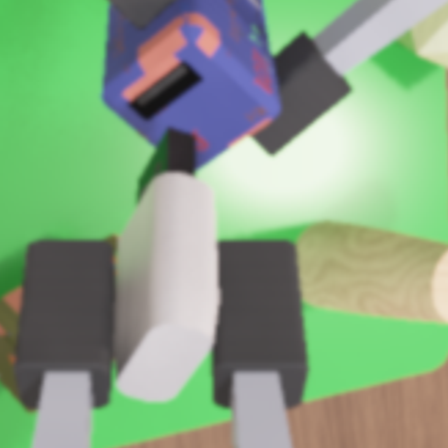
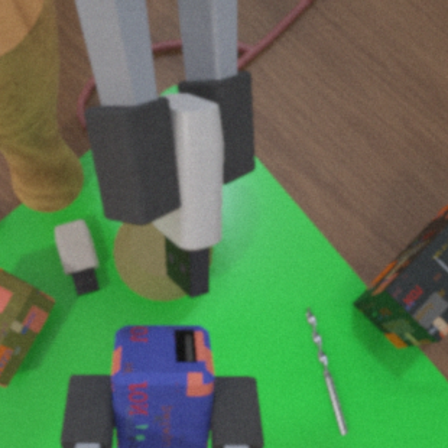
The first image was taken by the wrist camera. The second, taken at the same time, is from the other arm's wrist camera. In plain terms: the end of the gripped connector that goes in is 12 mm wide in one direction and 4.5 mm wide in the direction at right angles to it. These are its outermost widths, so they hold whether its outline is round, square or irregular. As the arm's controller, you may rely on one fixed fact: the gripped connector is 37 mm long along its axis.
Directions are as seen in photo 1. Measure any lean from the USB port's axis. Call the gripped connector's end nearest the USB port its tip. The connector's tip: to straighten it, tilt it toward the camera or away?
Away, by 5°.
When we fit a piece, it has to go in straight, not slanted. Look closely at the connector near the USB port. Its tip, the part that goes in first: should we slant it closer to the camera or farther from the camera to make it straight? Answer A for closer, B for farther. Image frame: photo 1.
B
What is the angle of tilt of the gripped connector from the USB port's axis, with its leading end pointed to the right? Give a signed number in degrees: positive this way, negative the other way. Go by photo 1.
+1
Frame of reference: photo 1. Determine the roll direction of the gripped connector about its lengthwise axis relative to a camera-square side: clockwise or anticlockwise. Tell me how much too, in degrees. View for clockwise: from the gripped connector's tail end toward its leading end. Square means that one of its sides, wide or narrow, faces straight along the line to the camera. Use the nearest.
22° clockwise
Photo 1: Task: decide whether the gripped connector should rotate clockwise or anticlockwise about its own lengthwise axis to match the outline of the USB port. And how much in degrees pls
25° clockwise
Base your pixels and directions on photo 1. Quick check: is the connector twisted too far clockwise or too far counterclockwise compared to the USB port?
counterclockwise
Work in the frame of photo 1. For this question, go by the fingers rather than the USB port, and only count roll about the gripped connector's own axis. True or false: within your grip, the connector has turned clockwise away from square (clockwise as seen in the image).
True
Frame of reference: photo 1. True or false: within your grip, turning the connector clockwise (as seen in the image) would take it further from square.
True
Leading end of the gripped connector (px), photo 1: (166,157)
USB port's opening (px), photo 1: (165,91)
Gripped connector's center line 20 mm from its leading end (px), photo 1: (164,260)
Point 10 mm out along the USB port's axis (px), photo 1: (165,129)
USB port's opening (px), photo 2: (185,345)
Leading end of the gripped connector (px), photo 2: (187,284)
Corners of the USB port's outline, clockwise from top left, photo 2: (174,329), (194,329), (197,362), (175,362)
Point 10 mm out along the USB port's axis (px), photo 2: (186,310)
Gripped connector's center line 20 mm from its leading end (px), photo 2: (185,193)
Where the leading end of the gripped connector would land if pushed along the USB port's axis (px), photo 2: (184,345)
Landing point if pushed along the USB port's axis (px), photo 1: (165,92)
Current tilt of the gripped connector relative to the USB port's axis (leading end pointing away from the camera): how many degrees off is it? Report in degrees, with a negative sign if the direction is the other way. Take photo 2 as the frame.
-4
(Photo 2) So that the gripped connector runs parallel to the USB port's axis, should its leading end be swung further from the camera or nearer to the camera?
Further
